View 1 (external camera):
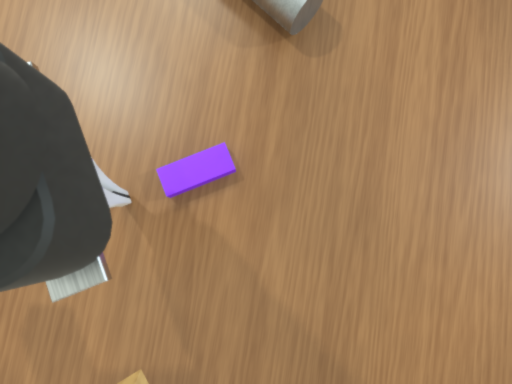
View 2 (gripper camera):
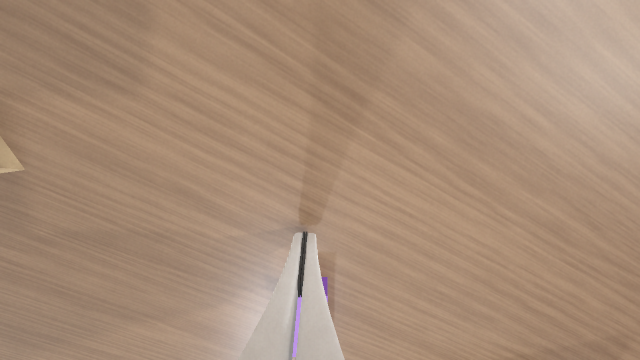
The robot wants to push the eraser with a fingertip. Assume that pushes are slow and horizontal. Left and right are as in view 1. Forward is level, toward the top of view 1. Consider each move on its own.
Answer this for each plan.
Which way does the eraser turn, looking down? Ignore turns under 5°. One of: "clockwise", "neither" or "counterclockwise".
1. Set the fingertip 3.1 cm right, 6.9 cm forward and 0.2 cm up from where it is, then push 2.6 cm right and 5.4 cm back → clockwise
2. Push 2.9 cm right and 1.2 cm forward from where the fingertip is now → neither
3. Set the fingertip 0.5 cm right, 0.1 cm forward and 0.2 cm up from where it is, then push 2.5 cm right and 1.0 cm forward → neither
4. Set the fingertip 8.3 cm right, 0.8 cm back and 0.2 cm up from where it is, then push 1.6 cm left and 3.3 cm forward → counterclockwise
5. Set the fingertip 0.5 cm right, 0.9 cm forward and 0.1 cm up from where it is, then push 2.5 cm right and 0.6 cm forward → neither
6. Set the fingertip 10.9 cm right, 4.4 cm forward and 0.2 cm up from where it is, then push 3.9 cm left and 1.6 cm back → neither
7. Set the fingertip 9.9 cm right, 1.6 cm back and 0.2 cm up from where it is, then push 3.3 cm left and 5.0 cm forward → counterclockwise
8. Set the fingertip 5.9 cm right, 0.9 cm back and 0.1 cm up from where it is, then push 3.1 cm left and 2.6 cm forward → clockwise
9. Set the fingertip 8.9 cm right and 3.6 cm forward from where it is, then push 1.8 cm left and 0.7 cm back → neither
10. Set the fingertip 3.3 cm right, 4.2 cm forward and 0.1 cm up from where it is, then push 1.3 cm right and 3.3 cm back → counterclockwise
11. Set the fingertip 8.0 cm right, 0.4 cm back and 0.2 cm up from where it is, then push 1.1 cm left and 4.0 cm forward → counterclockwise
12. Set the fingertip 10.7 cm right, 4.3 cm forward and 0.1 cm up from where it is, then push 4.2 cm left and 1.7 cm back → neither
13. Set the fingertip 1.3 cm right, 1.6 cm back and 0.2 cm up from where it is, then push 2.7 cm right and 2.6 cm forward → neither
